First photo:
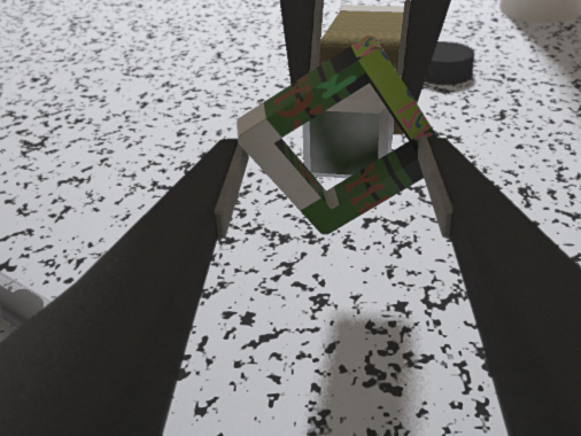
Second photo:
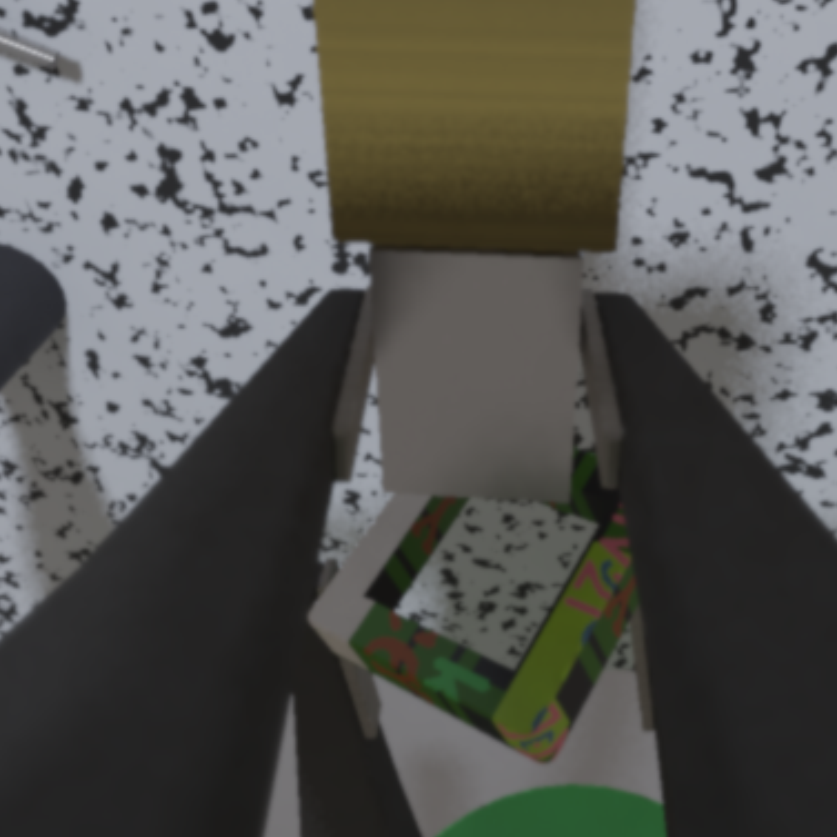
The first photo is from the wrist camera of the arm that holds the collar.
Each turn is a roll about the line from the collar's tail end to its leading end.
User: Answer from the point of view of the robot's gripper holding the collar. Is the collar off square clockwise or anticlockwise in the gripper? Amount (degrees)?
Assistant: anticlockwise, 31.1°
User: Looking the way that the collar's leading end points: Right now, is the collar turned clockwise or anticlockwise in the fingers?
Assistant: anticlockwise
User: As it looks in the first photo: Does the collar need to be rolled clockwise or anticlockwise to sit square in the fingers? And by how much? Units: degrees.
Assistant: clockwise, 31.1°
